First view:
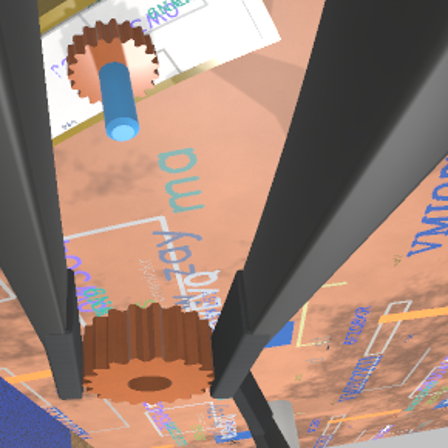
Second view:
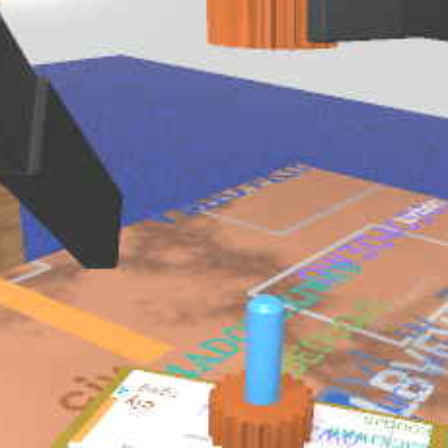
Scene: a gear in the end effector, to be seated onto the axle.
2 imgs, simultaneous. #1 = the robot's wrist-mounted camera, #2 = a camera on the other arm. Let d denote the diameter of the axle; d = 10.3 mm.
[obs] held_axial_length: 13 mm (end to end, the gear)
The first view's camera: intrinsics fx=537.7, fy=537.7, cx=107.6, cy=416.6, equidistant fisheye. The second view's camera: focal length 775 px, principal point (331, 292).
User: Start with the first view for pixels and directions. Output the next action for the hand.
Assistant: Tilt the gear's tail end 4 degrees right, pivoting on its leading end. Move the gear 1 mm right and 1 mm towards the camera. Then slide it straight on.
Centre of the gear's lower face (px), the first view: (147, 334)
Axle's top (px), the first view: (123, 133)
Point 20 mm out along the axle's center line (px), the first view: (130, 180)
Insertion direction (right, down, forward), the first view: [-0.08, -0.95, 0.29]
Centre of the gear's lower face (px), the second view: (273, 44)
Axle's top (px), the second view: (266, 299)
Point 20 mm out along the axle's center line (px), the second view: (269, 232)
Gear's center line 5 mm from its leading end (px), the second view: (273, 22)
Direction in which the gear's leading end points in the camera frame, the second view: [-0.03, 0.93, 0.38]
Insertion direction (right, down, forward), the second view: [-0.08, 0.90, 0.42]
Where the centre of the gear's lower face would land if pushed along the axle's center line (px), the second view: (262, 300)
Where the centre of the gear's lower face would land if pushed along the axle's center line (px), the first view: (121, 135)

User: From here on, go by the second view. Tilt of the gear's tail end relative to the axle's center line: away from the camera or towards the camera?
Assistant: Away

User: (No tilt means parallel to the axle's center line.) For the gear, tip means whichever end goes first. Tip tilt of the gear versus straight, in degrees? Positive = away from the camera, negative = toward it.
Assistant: -3°
